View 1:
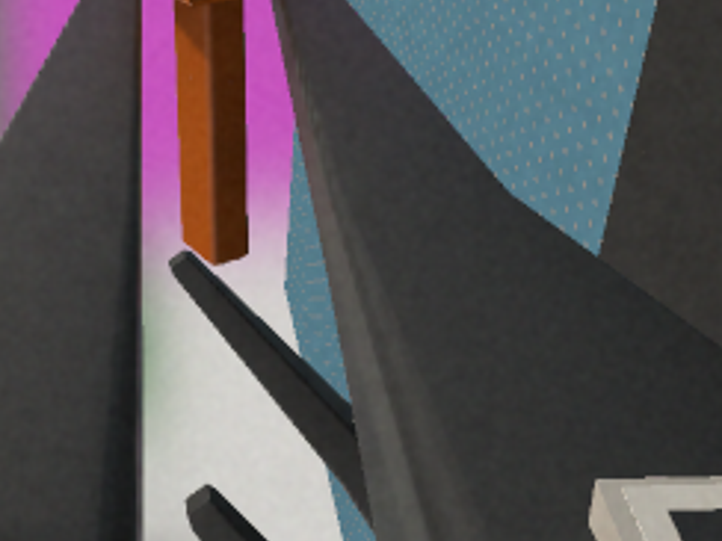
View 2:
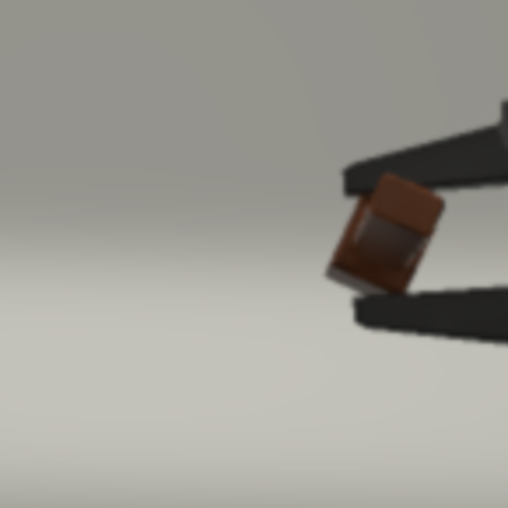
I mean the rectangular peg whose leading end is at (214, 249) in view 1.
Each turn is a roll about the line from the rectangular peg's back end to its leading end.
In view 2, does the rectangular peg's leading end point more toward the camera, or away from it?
Toward
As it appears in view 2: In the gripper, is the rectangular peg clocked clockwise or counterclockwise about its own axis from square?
Clockwise
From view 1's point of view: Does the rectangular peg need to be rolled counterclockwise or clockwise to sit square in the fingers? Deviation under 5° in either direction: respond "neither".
Clockwise
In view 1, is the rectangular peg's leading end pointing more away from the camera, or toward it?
Away
